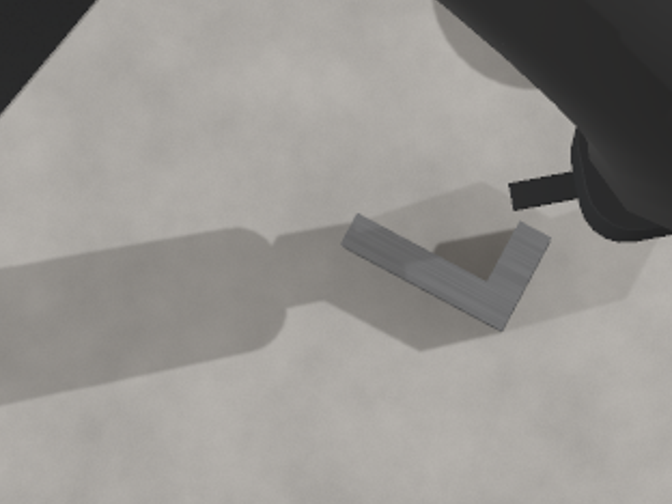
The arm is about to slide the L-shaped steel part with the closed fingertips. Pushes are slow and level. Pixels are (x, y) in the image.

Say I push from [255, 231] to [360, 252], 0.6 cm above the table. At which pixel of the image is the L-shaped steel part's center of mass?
[455, 270]

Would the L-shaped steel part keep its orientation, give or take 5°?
Yes
